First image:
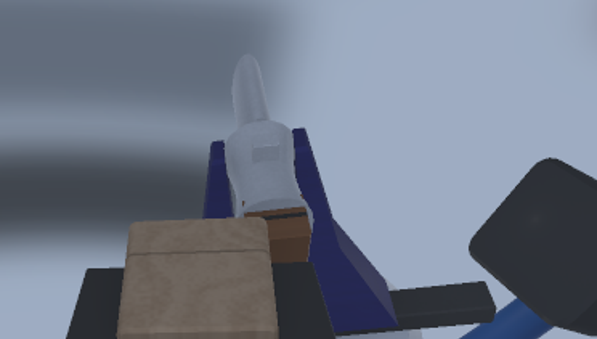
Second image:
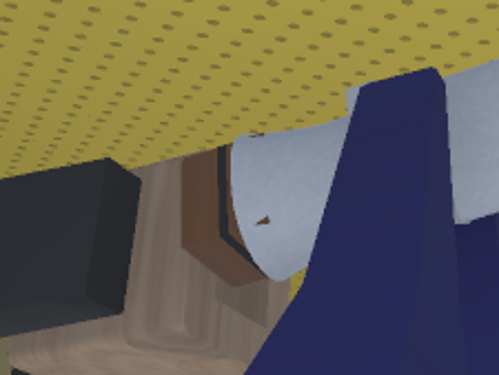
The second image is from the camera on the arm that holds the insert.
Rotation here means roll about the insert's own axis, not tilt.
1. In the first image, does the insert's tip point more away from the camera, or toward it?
Toward
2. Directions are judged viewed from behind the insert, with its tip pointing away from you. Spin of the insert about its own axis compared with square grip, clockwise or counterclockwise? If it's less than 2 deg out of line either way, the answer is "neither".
Counterclockwise
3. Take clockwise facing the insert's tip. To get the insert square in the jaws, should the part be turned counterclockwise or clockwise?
Counterclockwise
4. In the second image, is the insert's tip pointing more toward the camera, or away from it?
Away
